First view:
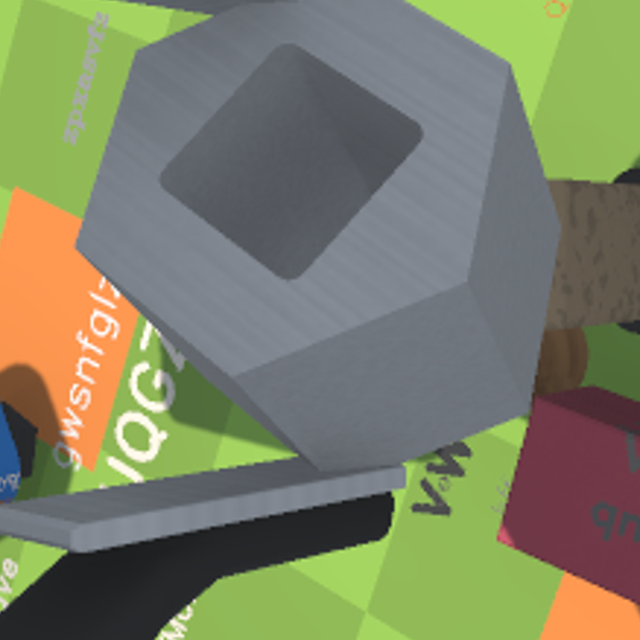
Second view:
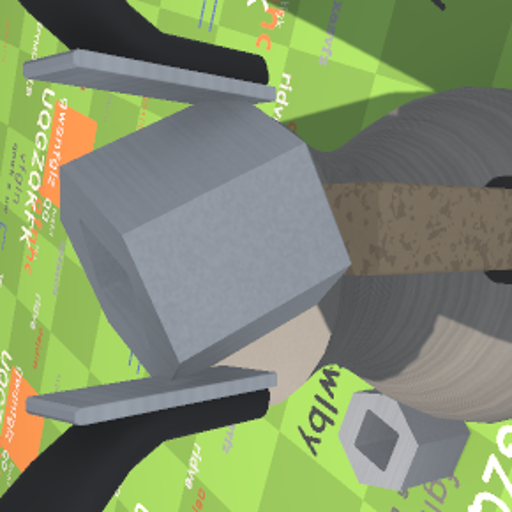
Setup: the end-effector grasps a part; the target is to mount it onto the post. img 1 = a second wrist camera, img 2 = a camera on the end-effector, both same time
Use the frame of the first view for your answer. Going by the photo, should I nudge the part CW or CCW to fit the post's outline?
Nudge it 31° CCW.

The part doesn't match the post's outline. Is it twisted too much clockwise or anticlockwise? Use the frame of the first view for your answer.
clockwise

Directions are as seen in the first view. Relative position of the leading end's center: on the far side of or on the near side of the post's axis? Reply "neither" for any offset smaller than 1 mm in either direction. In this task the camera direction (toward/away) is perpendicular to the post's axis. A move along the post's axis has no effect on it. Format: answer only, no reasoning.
far side

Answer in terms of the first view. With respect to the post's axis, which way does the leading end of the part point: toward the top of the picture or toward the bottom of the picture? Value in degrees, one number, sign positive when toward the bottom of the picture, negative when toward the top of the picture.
25

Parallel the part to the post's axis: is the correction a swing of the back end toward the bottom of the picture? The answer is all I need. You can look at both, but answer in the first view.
yes

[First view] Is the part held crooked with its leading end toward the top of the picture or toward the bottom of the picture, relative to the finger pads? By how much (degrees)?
26° down

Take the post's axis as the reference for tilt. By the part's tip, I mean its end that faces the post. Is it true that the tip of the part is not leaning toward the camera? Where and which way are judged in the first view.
Yes

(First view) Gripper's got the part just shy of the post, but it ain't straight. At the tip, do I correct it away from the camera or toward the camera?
Toward
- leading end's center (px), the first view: [379, 303]
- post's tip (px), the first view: [497, 254]
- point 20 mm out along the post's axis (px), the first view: [371, 256]
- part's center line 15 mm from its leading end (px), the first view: [325, 216]
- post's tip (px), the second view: [344, 228]
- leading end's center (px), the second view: [276, 199]
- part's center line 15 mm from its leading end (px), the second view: [175, 252]
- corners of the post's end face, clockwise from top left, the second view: [312, 185], [378, 180], [379, 276], [312, 273]
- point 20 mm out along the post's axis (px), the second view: [232, 228]
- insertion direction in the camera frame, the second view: [0.78, -0.01, 0.62]
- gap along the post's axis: 14.9 mm
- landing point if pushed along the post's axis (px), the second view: [357, 201]
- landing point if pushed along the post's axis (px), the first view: [471, 296]
